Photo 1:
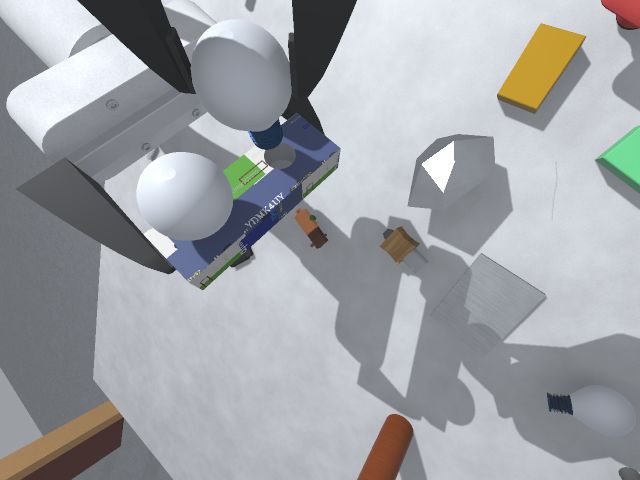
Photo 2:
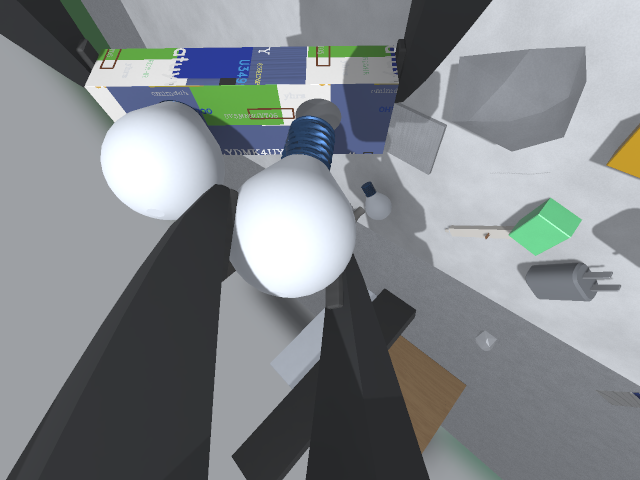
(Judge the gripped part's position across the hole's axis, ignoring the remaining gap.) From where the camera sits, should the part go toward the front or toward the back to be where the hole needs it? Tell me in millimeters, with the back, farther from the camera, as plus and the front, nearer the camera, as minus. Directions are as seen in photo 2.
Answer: +4.4 mm
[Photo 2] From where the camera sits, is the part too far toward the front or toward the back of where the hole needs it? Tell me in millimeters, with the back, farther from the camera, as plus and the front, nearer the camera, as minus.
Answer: -4.4 mm
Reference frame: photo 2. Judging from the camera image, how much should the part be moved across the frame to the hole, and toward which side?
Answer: 1.6 mm toward the right
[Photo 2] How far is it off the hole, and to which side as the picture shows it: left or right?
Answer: 1.6 mm to the left
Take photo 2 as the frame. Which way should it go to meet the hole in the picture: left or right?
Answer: Right
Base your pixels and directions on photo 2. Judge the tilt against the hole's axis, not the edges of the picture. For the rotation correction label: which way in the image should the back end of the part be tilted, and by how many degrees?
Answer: Right, 8°
